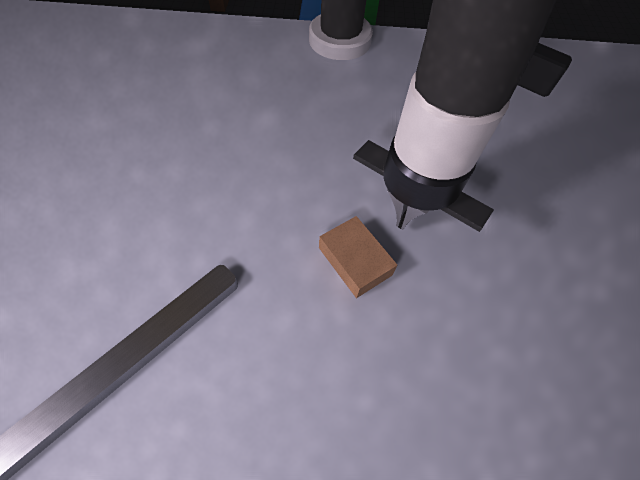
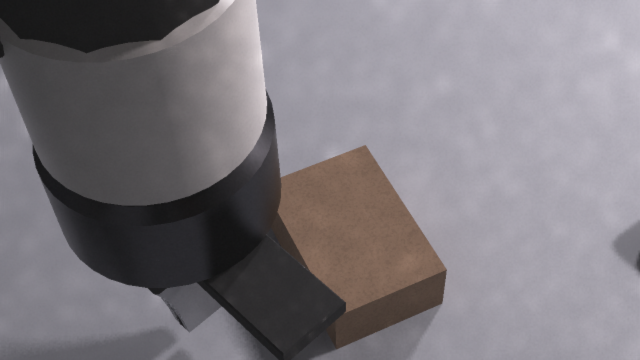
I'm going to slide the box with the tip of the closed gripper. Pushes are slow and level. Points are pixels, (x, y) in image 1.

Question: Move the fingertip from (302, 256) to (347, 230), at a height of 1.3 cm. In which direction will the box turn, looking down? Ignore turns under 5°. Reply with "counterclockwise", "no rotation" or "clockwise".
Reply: clockwise
